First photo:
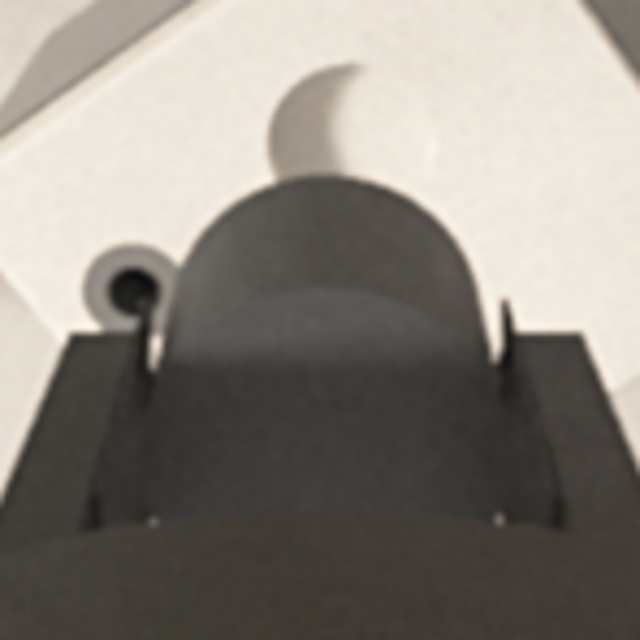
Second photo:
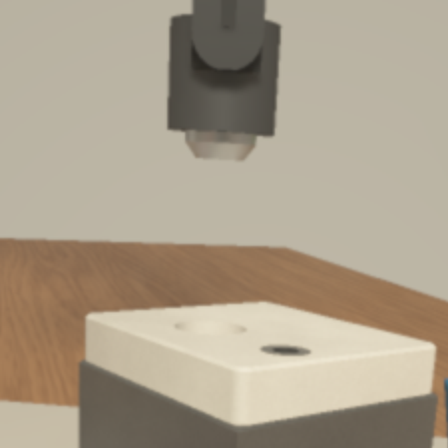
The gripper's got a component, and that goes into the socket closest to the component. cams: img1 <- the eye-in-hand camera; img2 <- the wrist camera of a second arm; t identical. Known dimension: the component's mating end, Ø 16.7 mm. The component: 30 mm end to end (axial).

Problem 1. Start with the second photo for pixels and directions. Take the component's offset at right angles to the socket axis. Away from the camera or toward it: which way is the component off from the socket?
toward
